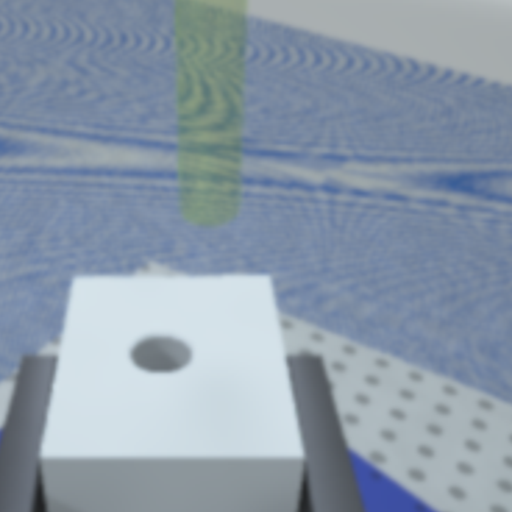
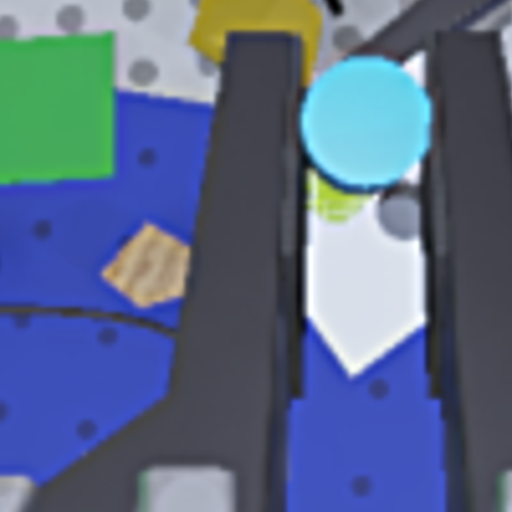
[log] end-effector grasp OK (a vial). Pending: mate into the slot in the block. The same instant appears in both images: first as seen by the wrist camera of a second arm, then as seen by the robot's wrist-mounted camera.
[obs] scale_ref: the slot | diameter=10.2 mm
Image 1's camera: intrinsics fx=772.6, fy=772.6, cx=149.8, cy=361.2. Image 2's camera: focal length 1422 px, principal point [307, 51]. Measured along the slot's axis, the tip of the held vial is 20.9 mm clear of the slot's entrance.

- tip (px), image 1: [209, 212]
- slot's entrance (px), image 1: [161, 352]
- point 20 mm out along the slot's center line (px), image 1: [160, 244]
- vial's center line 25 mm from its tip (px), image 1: [210, 47]
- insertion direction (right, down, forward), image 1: [0.02, 0.79, 0.61]
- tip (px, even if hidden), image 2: [337, 195]
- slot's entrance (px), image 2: [405, 209]
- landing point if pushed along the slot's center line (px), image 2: [339, 202]
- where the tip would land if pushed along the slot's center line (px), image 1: [205, 322]
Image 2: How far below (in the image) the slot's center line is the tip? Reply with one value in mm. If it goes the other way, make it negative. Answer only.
-1.2
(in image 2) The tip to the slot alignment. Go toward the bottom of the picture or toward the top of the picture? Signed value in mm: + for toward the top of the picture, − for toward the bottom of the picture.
-1.2
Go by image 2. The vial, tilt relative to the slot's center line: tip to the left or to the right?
left
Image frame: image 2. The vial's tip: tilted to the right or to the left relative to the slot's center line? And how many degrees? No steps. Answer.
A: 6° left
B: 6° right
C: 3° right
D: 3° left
D
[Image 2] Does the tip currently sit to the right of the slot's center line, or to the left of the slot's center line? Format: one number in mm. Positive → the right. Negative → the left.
-11.2
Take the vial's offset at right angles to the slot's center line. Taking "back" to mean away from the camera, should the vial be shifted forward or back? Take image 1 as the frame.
forward
